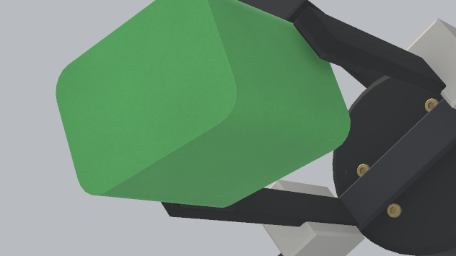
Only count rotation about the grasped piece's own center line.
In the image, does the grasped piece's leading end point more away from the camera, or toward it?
Toward
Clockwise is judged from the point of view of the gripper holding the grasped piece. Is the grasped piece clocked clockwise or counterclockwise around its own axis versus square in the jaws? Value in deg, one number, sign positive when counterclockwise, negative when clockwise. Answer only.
17
